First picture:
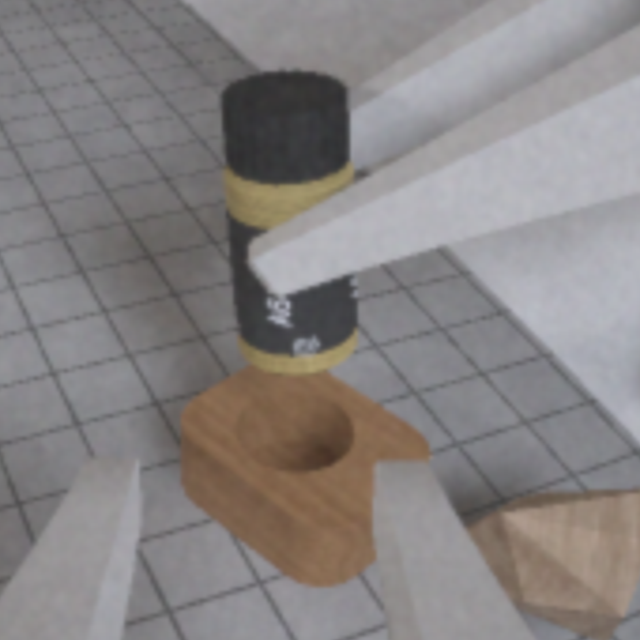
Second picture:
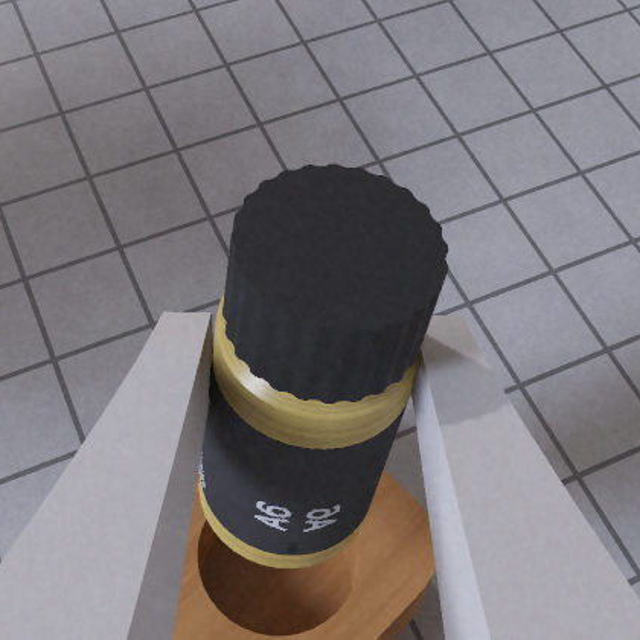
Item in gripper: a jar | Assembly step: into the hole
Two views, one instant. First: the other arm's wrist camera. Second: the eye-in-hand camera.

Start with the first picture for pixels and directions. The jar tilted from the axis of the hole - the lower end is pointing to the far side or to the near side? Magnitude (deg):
Near side, 4 degrees
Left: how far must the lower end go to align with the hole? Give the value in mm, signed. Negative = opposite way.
-1
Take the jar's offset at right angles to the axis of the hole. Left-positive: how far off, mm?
1 mm
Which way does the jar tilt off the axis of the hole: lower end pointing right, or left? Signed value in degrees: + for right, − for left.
6
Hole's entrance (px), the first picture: (295, 430)
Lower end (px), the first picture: (298, 348)
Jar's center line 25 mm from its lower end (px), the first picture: (291, 228)
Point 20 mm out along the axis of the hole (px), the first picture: (301, 350)
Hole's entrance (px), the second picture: (278, 552)
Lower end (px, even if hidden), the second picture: (283, 494)
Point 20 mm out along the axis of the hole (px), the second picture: (282, 499)
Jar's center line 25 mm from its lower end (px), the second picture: (307, 388)
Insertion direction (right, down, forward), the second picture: [-0.04, 0.59, 0.81]
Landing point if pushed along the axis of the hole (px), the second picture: (278, 548)
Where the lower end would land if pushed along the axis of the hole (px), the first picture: (292, 430)
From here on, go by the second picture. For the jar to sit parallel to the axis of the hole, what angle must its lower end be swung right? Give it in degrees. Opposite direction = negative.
4
